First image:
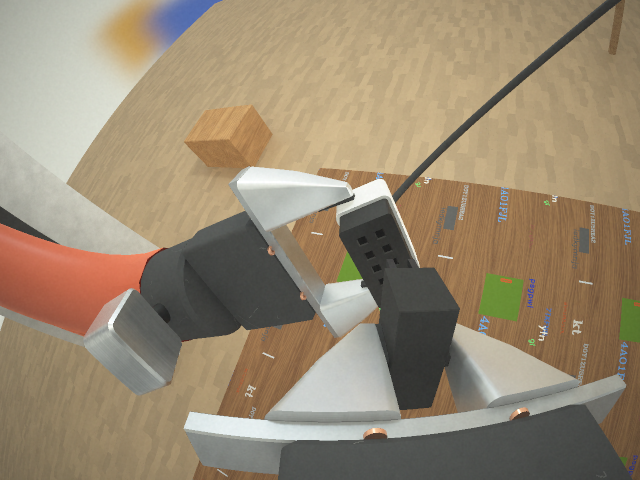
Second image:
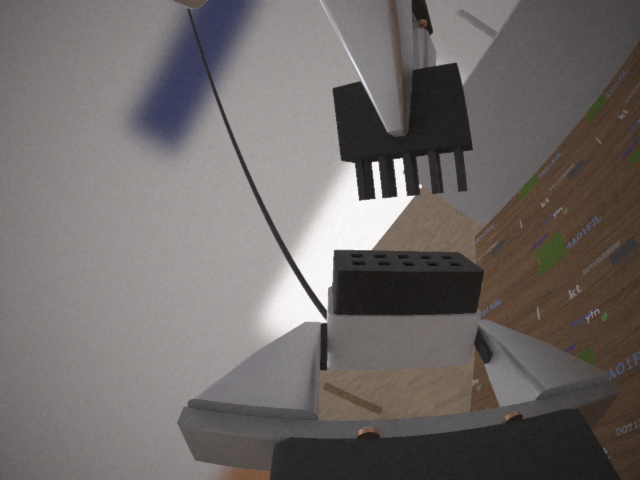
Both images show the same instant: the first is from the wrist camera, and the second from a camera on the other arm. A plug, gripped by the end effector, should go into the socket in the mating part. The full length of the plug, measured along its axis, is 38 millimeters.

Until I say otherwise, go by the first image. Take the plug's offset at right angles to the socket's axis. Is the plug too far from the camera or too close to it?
Too far from the camera, by 1 mm.
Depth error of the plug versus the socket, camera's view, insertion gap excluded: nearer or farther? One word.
farther
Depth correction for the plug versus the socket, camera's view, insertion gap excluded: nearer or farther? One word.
nearer
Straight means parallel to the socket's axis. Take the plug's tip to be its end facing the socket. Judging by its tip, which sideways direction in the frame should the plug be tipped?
Right
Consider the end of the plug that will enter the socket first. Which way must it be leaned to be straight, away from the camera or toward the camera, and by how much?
Toward the camera, 9°
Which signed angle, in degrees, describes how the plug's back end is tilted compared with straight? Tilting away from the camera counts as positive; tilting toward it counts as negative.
-9°
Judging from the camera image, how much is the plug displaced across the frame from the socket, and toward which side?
2 mm toward the right
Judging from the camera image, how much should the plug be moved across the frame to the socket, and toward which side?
2 mm toward the left
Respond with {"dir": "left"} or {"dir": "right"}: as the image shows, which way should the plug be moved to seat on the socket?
{"dir": "left"}
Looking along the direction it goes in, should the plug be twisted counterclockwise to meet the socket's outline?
Yes.
